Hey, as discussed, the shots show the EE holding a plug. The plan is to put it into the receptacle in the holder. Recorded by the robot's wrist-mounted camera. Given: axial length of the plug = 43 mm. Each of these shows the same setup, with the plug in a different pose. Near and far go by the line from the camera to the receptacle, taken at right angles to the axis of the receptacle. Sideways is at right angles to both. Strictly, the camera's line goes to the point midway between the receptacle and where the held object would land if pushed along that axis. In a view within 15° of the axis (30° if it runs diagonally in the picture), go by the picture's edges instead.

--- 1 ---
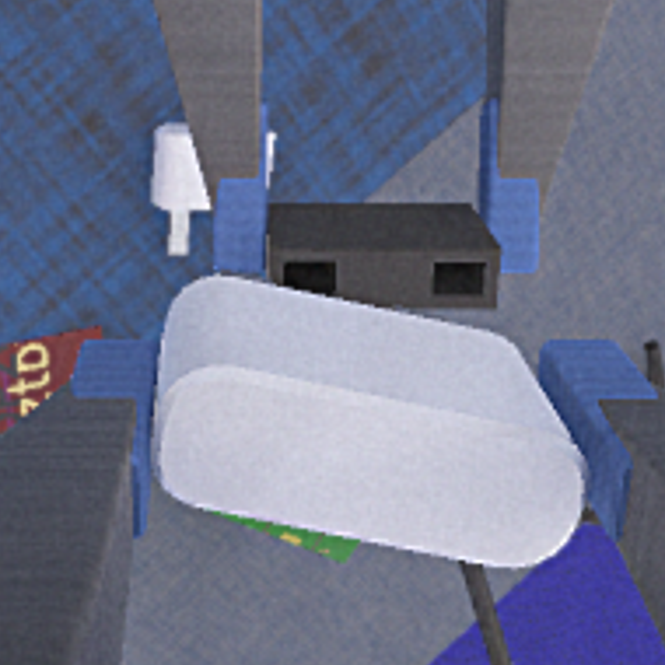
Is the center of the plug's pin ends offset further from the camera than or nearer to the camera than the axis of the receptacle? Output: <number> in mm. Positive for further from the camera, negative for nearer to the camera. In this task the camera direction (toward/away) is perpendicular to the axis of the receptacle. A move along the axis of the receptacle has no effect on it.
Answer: -10

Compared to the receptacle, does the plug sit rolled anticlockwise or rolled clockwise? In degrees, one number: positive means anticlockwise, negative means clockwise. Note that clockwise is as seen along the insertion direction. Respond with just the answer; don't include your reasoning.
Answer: -12.7

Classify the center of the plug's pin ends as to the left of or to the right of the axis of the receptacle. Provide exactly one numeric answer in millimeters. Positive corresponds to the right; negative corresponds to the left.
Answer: -8

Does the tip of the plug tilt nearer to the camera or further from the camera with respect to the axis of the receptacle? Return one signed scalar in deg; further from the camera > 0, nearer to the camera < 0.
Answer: 0.2

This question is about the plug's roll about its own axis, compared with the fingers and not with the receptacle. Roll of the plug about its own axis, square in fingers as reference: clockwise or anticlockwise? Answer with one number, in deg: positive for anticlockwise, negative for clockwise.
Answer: -12.7
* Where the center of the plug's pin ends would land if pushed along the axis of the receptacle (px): [312, 237]
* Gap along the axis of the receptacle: 28 mm

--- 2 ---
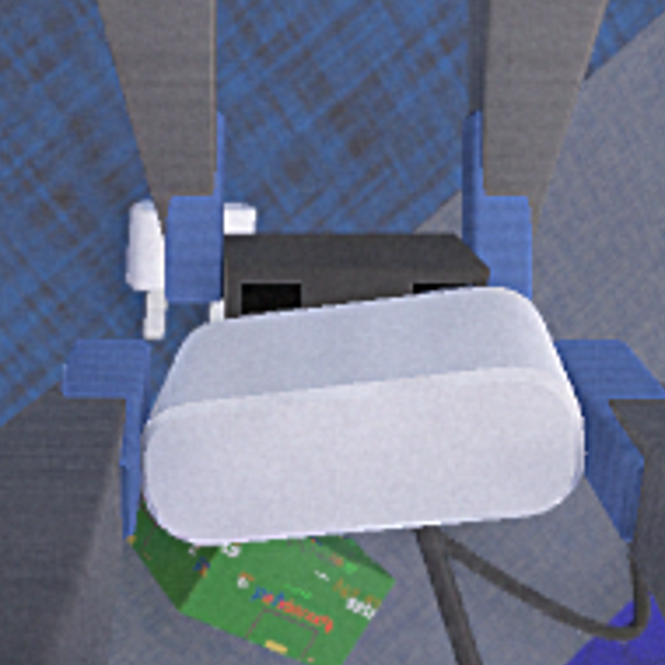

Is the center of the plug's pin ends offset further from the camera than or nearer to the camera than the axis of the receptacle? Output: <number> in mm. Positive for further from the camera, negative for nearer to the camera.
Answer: -1

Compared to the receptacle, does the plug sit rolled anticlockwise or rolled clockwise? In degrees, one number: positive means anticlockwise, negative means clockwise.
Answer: 9.9

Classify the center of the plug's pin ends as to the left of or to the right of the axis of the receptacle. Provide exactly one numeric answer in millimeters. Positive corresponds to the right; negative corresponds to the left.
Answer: 0

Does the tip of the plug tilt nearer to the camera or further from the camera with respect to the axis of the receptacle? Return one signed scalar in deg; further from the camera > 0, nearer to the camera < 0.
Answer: 0.1

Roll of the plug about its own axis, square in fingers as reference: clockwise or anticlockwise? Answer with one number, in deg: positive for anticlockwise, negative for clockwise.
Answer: 10.1
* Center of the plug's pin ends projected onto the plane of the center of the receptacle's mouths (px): [353, 301]
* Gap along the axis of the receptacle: 6 mm

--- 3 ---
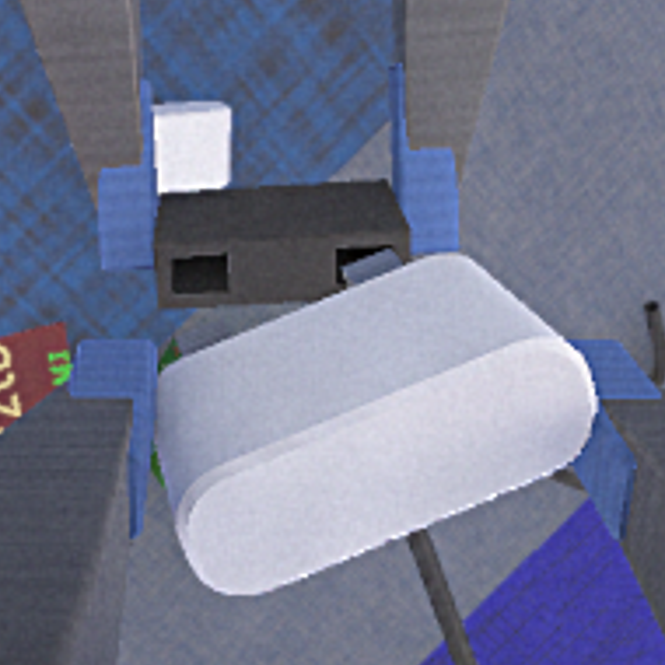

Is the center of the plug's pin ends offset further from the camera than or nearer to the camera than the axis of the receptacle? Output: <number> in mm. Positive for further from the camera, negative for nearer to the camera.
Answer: 0

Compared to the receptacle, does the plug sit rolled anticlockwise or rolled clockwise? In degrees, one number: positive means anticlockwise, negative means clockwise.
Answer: 17.1

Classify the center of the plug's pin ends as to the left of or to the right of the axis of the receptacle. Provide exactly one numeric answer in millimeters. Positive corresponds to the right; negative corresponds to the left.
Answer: 0

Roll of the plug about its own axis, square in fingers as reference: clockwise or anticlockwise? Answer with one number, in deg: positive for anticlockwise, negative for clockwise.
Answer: 20.6
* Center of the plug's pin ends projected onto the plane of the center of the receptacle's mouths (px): [281, 272]
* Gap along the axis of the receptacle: 12 mm

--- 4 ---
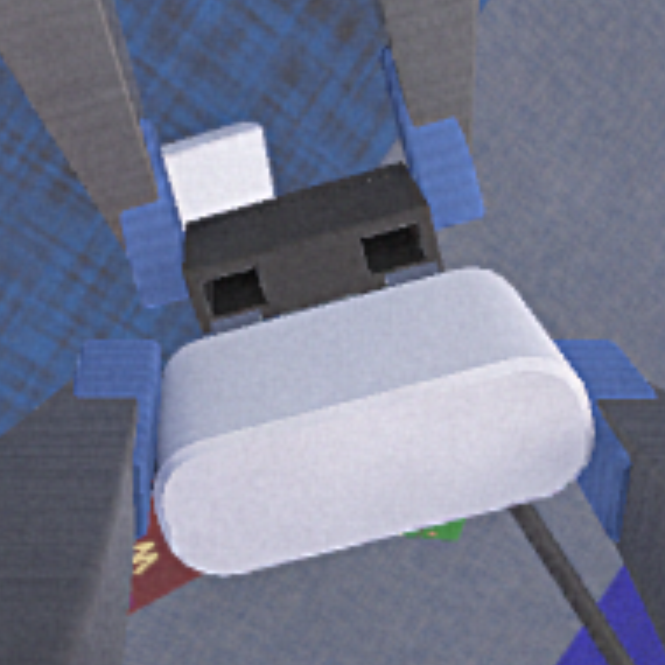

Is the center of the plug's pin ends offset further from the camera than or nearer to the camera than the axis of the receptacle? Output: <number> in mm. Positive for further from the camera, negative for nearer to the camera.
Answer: 0

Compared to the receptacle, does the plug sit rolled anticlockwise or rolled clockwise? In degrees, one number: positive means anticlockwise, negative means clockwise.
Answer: 0.0

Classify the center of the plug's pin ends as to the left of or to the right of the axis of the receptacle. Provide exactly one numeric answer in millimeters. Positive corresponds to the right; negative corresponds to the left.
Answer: 1

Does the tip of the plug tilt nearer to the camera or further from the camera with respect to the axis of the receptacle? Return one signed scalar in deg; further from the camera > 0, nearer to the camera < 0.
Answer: 0.0

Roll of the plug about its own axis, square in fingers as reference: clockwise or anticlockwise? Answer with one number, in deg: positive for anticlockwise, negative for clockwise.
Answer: 16.3
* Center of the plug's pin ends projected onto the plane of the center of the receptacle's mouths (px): [316, 270]
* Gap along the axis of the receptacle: 13 mm

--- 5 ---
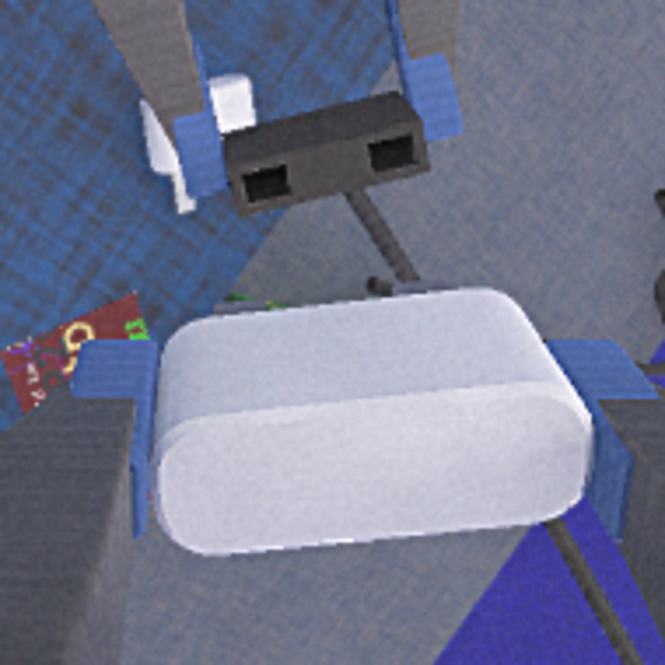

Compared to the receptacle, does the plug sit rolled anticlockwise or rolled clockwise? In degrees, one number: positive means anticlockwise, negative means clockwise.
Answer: -6.4

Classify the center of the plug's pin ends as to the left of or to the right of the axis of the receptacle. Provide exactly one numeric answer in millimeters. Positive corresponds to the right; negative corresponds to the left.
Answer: -7

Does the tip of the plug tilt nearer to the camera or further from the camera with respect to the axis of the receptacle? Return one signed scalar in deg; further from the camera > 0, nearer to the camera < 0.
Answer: 2.0

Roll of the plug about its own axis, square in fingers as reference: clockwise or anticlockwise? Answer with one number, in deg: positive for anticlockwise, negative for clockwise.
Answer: 7.0
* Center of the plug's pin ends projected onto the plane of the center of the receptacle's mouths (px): [285, 173]
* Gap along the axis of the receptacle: 59 mm

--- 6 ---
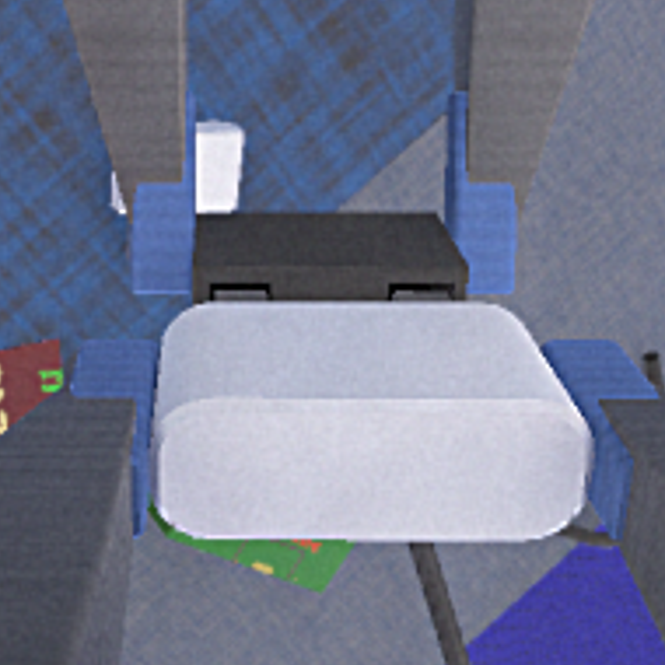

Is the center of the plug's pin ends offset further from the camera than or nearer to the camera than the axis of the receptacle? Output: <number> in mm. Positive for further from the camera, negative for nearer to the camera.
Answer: 0

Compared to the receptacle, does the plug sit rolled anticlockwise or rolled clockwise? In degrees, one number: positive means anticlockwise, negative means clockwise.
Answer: 0.0

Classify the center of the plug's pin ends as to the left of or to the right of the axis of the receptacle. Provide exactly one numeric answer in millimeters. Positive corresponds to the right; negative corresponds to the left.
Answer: 0

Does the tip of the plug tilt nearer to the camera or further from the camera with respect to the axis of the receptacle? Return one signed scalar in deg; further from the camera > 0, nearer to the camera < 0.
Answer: 0.0

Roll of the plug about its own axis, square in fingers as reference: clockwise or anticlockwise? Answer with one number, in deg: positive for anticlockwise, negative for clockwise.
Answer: 0.0
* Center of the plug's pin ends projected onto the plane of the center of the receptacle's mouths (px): [329, 304]
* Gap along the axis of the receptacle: 0 mm

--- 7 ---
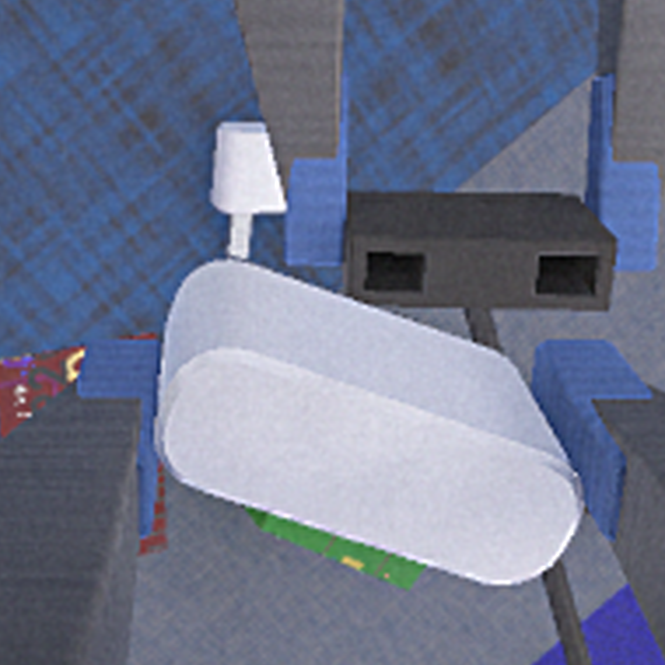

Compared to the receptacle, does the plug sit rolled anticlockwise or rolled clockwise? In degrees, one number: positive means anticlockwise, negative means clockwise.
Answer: -20.3

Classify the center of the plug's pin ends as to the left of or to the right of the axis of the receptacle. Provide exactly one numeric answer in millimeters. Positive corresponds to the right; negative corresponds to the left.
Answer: -19

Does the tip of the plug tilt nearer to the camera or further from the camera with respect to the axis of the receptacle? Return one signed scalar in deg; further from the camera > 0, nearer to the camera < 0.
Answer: -1.7

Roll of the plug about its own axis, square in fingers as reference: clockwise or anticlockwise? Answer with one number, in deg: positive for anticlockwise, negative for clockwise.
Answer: -20.3
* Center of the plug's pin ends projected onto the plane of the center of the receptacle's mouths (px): [327, 281]
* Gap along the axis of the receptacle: 9 mm
